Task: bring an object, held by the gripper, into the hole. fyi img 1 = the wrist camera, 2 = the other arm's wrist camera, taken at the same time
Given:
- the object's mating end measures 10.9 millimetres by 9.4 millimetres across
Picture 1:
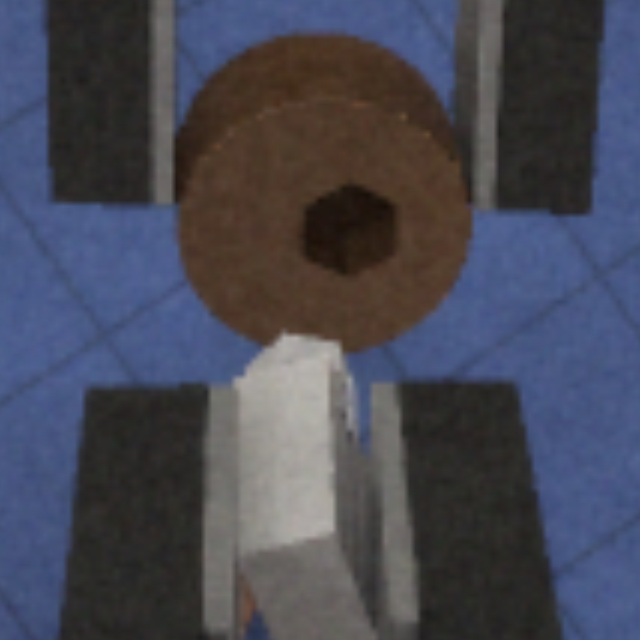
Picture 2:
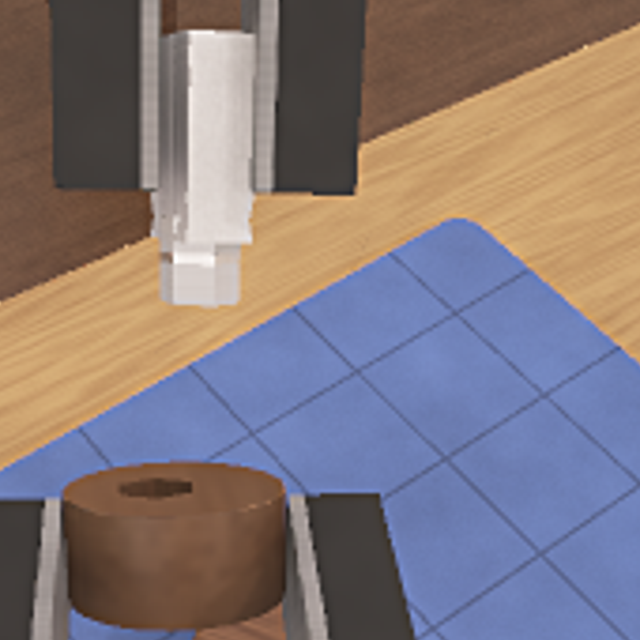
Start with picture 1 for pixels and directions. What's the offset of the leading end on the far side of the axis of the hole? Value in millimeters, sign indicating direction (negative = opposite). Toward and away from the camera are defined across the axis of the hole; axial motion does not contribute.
0.0
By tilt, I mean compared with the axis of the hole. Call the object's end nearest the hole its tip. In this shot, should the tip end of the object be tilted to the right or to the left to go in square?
It should be tilted to the left.
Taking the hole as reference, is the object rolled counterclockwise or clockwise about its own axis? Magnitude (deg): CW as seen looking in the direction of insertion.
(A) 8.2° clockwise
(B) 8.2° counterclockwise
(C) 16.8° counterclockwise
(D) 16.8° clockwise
C
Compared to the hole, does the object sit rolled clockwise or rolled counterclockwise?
counterclockwise
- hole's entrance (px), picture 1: [349, 231]
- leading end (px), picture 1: [300, 375]
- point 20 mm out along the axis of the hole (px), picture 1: [366, 334]
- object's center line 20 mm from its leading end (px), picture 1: [305, 503]
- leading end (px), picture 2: [199, 302]
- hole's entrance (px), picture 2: [155, 488]
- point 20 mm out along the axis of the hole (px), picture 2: [150, 346]
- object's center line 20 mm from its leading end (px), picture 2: [201, 146]
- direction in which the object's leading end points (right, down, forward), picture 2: [-0.02, 0.94, 0.33]
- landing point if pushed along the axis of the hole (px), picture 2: [203, 484]
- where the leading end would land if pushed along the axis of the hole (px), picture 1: [285, 239]
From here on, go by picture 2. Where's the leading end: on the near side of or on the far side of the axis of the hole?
far side
